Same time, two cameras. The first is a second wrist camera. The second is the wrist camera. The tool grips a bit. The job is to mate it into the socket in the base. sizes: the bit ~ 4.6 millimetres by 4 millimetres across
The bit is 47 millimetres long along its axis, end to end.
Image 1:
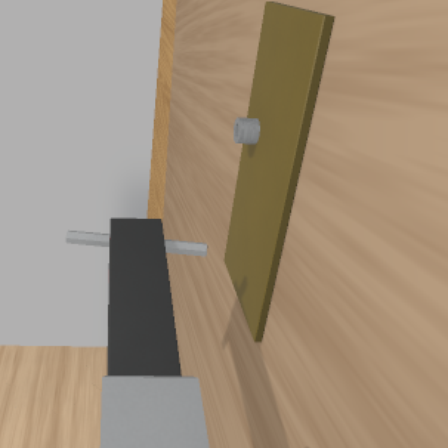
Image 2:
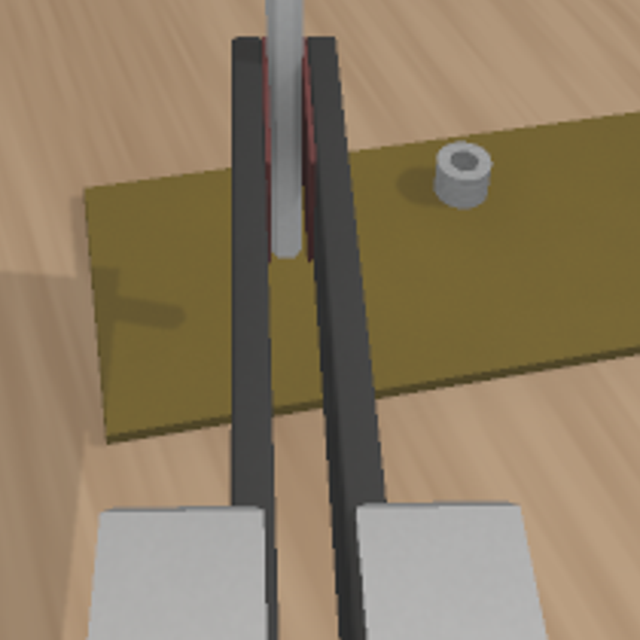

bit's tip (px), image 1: (206, 249)
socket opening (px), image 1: (236, 130)
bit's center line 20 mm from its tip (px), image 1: (146, 244)
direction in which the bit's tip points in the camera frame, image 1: [0.99, 0.09, -0.06]
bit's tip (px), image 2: (285, 249)
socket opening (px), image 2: (464, 160)
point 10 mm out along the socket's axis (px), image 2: (470, 115)
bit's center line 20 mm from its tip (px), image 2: (285, 134)
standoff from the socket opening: 10.3 mm
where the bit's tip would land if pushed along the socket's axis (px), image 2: (285, 297)
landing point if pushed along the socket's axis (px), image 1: (237, 250)

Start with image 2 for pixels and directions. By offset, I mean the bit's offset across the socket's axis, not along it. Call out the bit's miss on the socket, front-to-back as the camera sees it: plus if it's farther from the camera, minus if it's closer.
-31.7 mm

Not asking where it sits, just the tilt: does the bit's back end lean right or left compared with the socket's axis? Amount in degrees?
1° left

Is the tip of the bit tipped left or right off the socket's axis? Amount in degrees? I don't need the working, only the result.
1° right

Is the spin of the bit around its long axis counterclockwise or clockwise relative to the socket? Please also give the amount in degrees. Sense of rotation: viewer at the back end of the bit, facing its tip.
Can't tell exactly from this view: somewhere between 28° clockwise and 8° counterclockwise. I'd look again from closer, or from another side.

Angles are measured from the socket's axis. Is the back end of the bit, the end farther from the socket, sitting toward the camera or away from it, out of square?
Away from it

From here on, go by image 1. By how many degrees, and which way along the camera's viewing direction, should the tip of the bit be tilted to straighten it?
6° away from the camera

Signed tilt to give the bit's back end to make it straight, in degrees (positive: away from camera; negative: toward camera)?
-6°
